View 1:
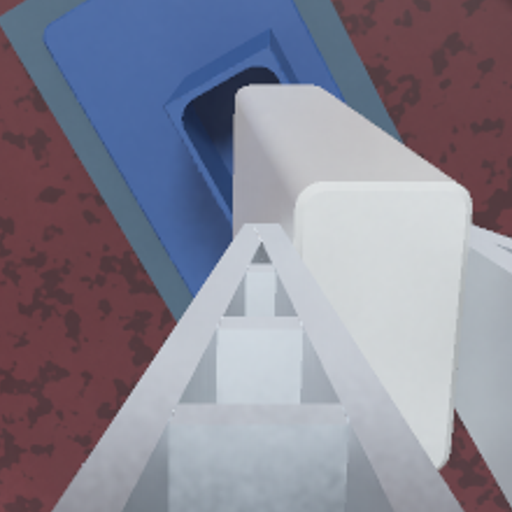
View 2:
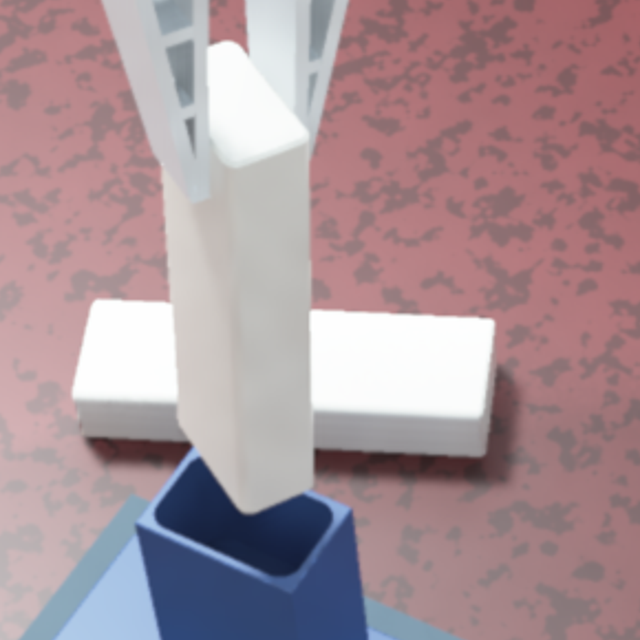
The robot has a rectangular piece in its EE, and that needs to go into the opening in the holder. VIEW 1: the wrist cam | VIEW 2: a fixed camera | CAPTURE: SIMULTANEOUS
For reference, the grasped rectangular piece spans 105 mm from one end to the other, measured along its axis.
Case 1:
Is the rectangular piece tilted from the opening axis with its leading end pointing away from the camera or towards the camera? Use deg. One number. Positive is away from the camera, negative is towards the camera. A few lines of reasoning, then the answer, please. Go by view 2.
Leading end at (245, 453)
50 mm back along its center line: (239, 296)
If it were straight, that would be at (221, 307)
The difference has a component of 9.0 px away from the camera
At about 3.61 px/mm, that's 9.0 / 3.61 = 2.5 mm
Its back end leans asin(2.5 / 50) = 3° that way, so its leading end points towards the camera
So: -3
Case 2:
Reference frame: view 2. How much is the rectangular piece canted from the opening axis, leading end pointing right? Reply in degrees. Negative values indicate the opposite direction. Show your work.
Leading end at (245, 453)
50 mm back along its center line: (239, 296)
If it were straight, that would be at (221, 307)
The difference has a component of 19.5 px right
At about 4.8 px/mm, that's 19.5 / 4.8 = 4.1 mm
Its back end leans asin(4.1 / 50) = 5° that way, so its leading end points left
So: -5
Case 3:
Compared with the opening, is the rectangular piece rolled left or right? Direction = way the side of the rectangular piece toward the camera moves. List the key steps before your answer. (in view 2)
Across its leading end, its midline runs from (212, 467) to (279, 440)
Matched to the opening, that would run from (225, 478) to (265, 429)
So it's rolled about 30° left
So: left
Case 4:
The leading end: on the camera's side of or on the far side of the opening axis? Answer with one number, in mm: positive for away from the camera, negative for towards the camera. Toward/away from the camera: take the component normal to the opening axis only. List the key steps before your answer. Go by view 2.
Leading end at (245, 453), opening at (243, 515)
Gap along the axis ≈ 18.4 mm
Pushed straight in, it lands at (254, 503)
Its miss has a component of 10.0 px away from the camera
Scale that way ≈ 3.51 px/mm
Offset = 10.0 / 3.51 = 2.8 mm
So: +2.8
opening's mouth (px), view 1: (261, 160)
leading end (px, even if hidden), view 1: (278, 168)
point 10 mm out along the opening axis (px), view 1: (260, 168)
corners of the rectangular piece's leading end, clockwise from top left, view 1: (238, 89), (323, 89), (316, 244), (235, 244)
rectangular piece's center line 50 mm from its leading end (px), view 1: (310, 223)
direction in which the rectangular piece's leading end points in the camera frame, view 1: [0.00, -0.30, 0.95]
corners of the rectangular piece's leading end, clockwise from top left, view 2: (179, 420), (245, 394), (313, 487), (246, 515)
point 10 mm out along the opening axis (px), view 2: (239, 488)
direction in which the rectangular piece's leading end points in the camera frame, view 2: [-0.06, 0.65, 0.76]
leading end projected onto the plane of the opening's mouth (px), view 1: (278, 153)
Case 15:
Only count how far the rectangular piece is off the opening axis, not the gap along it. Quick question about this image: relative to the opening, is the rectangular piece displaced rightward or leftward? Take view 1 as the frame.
It's displaced rightward.
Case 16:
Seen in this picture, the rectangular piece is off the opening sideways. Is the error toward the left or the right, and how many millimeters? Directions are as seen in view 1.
Toward the right, 3.6 mm
